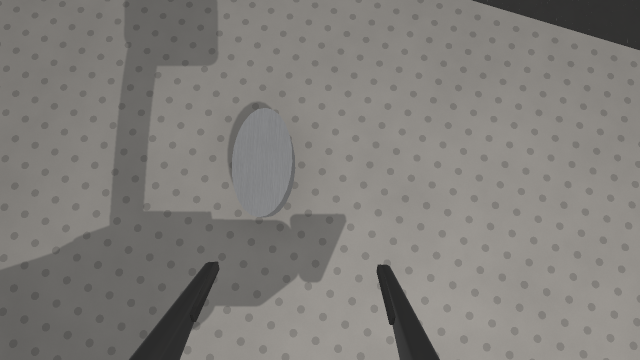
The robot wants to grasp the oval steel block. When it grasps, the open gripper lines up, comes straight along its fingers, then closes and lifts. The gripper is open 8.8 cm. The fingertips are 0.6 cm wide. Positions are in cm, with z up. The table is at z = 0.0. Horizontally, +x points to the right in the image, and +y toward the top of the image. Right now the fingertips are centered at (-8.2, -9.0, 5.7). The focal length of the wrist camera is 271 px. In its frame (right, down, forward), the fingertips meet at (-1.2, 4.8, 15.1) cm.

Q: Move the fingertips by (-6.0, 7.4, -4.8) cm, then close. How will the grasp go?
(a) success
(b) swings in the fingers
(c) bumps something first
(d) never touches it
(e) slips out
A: c

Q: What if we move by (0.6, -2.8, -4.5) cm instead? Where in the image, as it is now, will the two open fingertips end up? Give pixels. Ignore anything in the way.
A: (248, 295) and (372, 297)

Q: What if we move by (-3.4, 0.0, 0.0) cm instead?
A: (158, 265) and (316, 267)

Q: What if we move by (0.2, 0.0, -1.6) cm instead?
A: (232, 260) and (374, 262)

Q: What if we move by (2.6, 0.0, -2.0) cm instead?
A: (272, 260) and (411, 262)

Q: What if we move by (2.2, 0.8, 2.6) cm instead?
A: (248, 256) and (436, 259)

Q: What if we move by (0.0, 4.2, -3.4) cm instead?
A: (239, 195) and (364, 197)

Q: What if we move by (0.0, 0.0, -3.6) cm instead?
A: (237, 256) and (365, 258)
